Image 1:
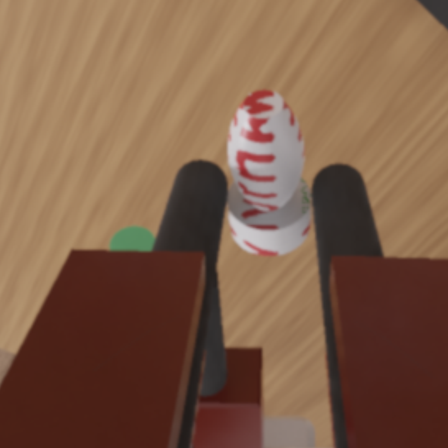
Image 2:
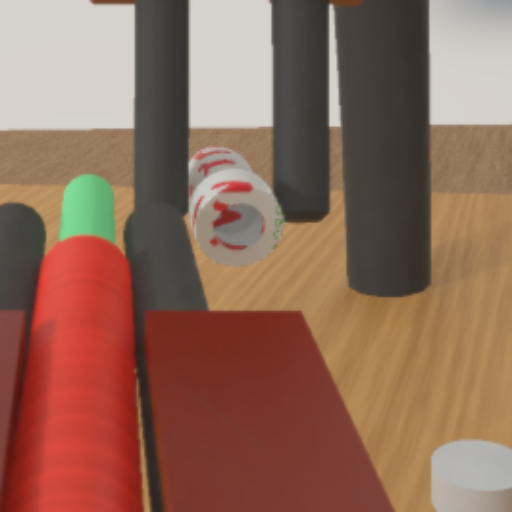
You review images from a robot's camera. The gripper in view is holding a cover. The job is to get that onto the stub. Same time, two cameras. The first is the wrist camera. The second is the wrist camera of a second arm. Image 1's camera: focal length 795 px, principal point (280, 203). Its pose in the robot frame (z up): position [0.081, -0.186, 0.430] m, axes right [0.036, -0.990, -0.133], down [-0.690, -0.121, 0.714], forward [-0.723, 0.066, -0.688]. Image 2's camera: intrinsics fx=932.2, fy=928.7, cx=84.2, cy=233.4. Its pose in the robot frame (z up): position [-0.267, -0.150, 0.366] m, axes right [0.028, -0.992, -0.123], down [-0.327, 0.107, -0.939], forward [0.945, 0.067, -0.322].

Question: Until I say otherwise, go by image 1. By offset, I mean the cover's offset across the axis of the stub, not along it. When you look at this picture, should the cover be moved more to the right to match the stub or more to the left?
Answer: left
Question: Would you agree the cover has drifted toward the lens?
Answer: No
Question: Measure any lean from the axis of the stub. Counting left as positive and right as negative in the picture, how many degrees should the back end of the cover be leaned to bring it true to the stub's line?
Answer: -3°
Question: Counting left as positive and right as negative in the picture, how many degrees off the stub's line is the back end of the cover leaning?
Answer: 3°
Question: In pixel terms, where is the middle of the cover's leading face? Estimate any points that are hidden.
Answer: (270, 223)
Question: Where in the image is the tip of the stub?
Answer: (132, 243)
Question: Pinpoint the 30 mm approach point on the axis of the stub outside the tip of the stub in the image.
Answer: (116, 160)
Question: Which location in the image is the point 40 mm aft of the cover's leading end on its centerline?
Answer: (263, 109)
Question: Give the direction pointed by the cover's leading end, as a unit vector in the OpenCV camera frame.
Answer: [0.03, 0.62, 0.78]
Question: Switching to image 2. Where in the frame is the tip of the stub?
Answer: (88, 198)
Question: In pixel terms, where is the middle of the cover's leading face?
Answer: (239, 227)
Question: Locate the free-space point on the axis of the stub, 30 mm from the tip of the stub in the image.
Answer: (90, 157)
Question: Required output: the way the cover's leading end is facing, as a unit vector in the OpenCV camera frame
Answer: [0.03, 0.41, -0.91]
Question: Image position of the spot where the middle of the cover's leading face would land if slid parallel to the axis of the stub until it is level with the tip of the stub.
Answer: (239, 228)
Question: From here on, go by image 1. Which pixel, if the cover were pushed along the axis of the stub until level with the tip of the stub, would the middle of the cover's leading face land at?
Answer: (270, 225)
